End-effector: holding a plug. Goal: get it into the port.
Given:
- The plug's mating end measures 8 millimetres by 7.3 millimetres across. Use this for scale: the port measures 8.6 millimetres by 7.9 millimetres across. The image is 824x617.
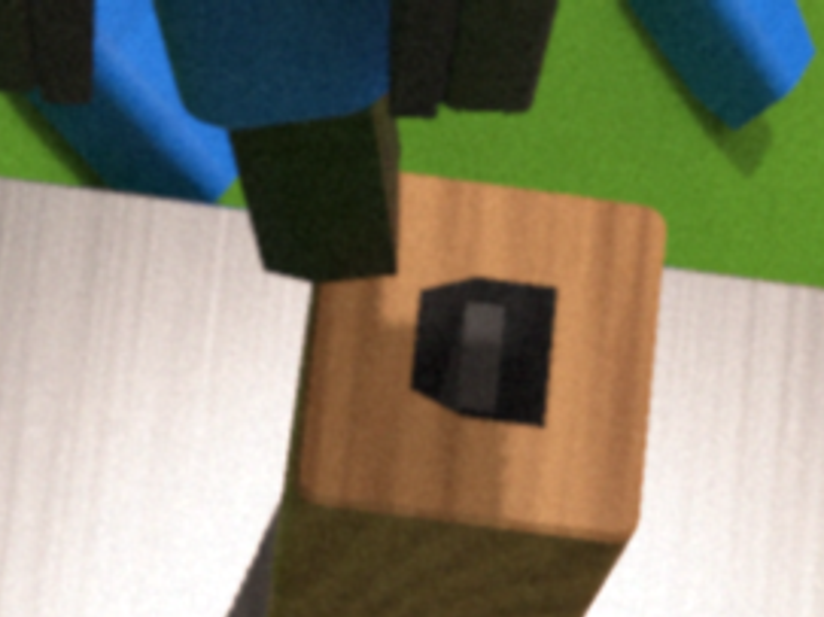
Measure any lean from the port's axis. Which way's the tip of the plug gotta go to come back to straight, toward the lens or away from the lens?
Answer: Away
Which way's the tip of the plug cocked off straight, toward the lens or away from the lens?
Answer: Toward
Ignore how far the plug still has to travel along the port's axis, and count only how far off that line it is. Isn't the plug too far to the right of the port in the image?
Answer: No
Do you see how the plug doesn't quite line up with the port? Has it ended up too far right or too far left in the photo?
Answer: It's ended up too far left.
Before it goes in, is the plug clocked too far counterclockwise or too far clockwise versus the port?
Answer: counterclockwise
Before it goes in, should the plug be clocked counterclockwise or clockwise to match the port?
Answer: clockwise
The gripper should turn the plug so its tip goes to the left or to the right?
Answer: So the tip goes to the left.
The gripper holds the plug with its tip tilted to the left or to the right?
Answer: The tip is tilted to the right.
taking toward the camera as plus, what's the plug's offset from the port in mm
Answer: -1.2 mm
